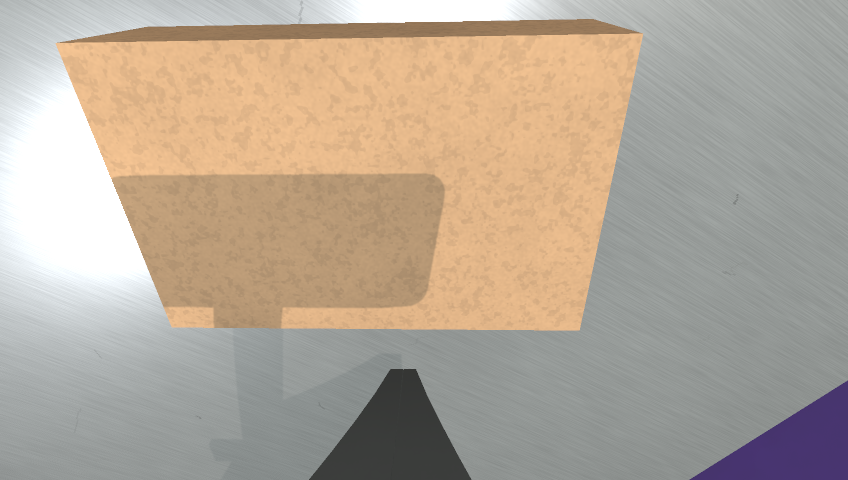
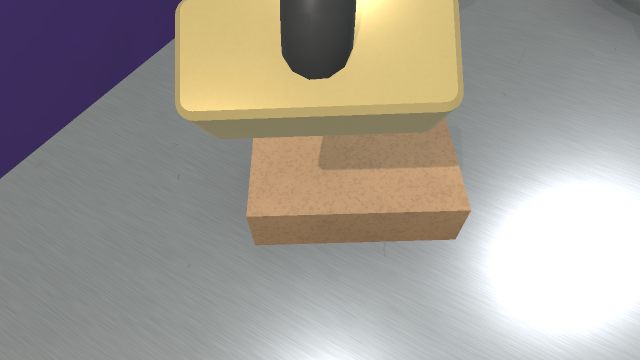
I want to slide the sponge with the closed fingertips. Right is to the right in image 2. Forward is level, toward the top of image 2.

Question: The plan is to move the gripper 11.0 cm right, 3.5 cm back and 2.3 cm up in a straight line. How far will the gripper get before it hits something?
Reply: All the way
